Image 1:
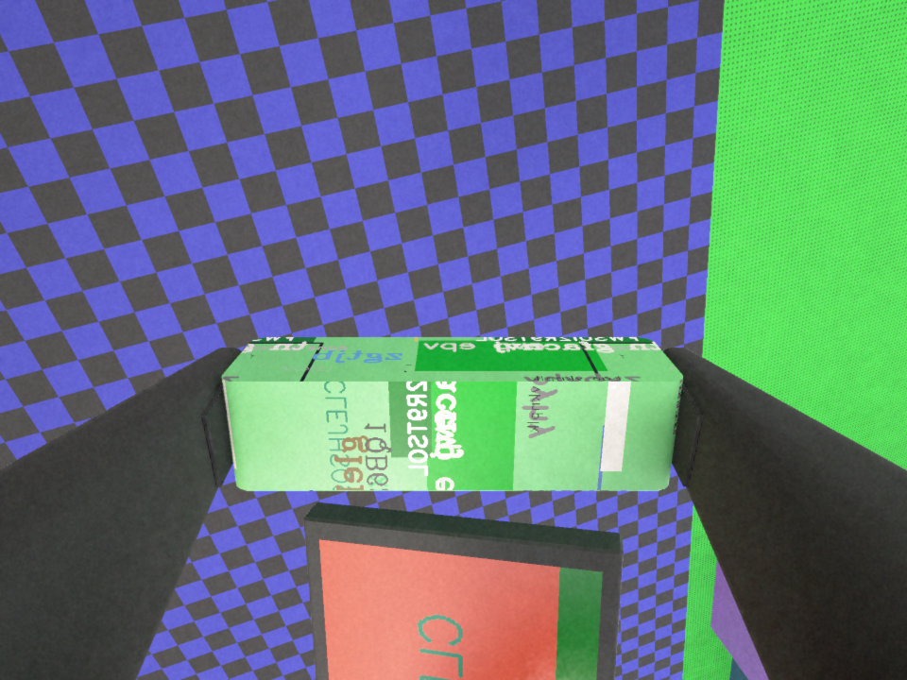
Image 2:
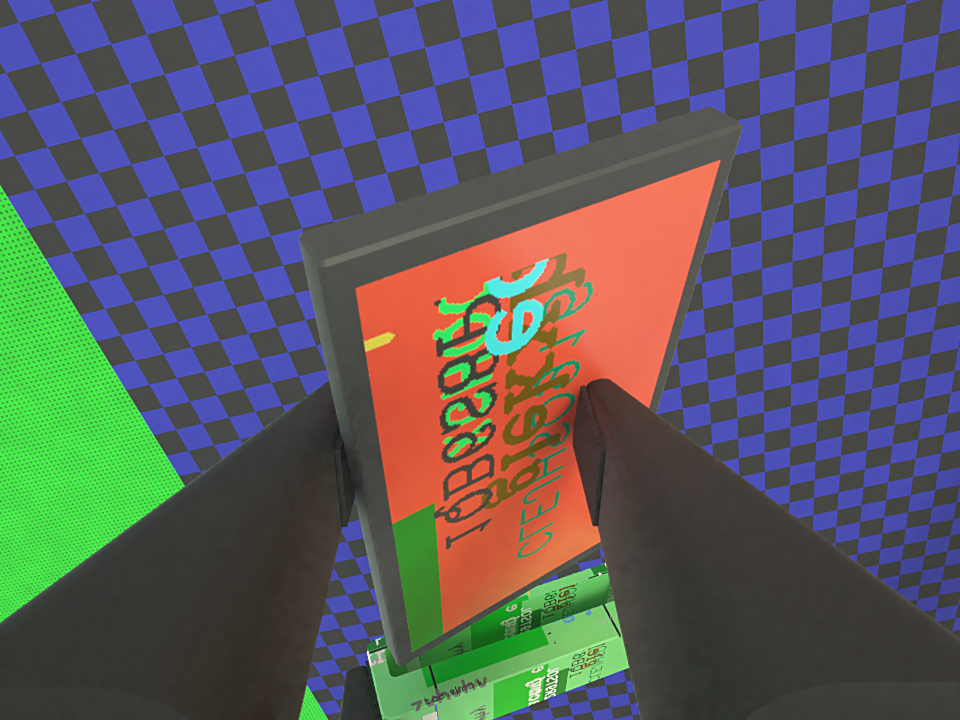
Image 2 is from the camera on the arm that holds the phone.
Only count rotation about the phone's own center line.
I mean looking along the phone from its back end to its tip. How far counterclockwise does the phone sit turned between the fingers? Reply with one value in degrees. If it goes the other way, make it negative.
31
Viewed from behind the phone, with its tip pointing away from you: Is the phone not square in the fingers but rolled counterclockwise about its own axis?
yes
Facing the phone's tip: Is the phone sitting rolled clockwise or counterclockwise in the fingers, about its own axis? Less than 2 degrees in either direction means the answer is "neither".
clockwise
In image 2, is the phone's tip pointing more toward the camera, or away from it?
away
